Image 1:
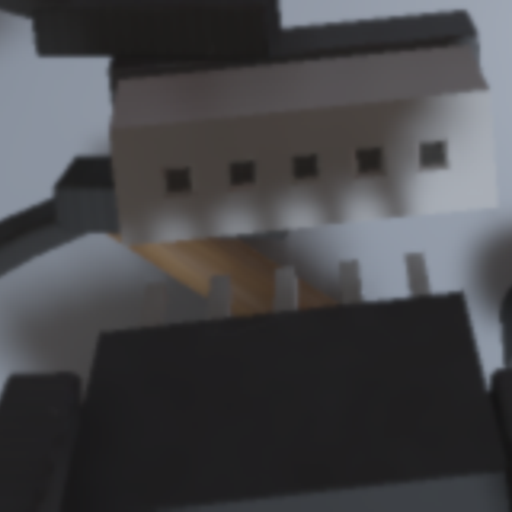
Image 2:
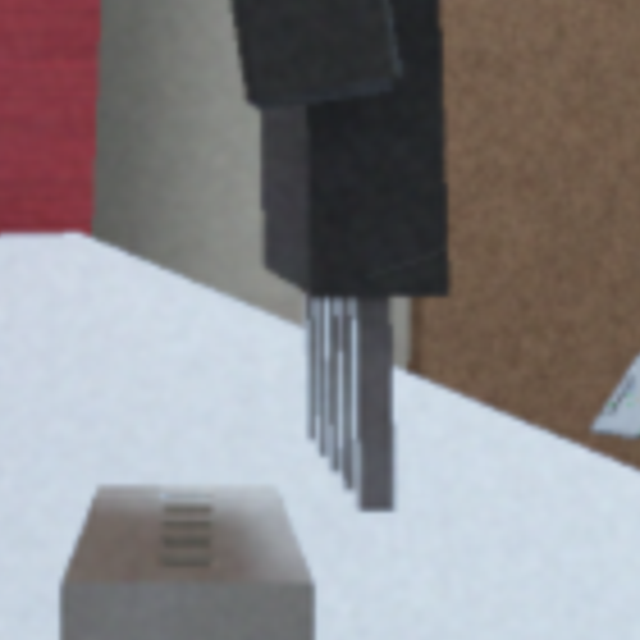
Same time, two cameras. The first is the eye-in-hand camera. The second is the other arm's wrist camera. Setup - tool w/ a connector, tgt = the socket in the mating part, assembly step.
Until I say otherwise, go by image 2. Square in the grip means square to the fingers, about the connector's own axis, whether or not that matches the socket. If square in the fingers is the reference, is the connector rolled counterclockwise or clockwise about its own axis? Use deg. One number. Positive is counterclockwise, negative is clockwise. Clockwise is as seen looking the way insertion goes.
+7
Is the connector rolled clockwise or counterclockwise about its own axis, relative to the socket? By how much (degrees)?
2 degrees counterclockwise
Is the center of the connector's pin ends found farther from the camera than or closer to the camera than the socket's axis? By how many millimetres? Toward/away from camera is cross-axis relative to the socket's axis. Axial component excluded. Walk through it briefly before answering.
Image 2: leading end at (345, 469), socket at (187, 524)
Image 1: leading end at (285, 276), socket at (305, 168)
Let g be the gap along the axis, d the offset away from image 2's camera, and s the offset to the right in image 2
s ≈ 11.8 mm
In image 2 it looks 3.7 mm out along the axis: 0.99 g + 0.14 d - 0.01 s = 3.7
In image 1 it looks -4.0 mm across the axis (right is positive): 1.0 d - 0.06 s = -4.0
Solving: g = 4.3 mm, d = -3.3 mm
So: 3.3 mm closer
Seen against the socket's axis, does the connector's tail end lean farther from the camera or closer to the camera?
closer
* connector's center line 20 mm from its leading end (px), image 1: (286, 384)
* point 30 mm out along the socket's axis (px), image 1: (322, 313)
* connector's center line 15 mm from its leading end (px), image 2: (341, 260)
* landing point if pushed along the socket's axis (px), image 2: (346, 532)
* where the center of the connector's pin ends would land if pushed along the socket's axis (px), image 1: (284, 257)
